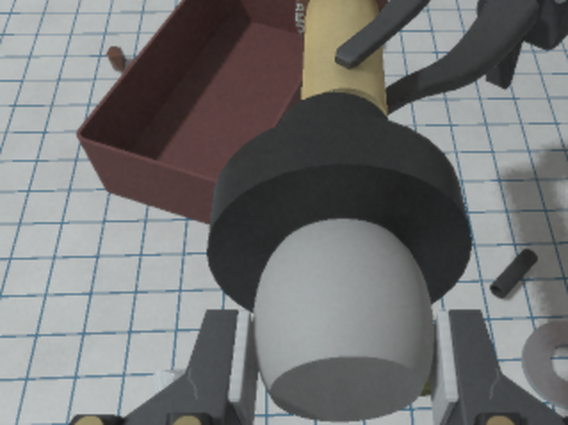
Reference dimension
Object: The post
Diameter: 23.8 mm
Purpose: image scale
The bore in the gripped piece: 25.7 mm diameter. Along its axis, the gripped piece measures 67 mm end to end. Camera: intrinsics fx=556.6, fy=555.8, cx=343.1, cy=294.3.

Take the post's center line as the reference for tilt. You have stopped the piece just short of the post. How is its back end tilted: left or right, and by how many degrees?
Right, 2°
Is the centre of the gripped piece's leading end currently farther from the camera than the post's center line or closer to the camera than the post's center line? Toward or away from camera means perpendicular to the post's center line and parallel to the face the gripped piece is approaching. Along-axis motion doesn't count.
closer
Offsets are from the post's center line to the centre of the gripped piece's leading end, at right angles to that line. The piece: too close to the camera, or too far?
Too close
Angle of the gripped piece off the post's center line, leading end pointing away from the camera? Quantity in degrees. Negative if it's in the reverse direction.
+2
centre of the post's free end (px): [344, 125]
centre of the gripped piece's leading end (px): [334, 142]
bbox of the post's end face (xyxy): [300, 88, 387, 157]
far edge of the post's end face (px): [344, 158]
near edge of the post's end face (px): [344, 88]
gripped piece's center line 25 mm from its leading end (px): [338, 217]
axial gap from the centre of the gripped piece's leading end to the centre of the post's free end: 15.1 mm
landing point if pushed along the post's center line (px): [334, 102]
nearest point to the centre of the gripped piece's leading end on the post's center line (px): [344, 164]
